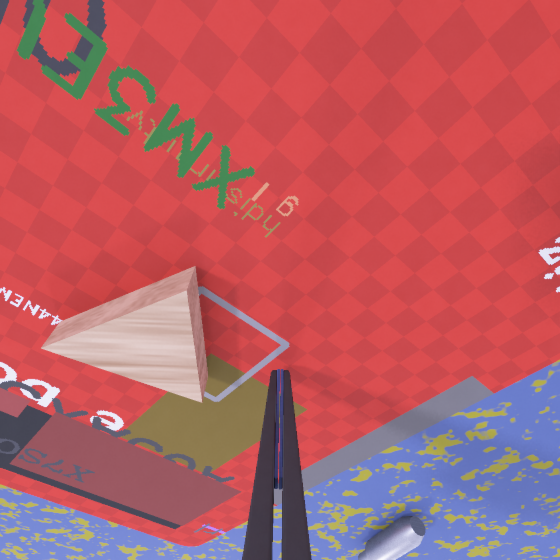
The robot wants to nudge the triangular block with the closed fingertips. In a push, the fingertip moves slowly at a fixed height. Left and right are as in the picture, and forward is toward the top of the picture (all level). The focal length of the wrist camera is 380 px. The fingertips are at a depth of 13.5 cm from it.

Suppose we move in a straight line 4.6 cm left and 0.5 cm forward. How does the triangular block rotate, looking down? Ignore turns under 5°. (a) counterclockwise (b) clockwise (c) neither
b

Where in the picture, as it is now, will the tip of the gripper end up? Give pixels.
(148, 364)

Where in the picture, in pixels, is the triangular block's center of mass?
(149, 337)
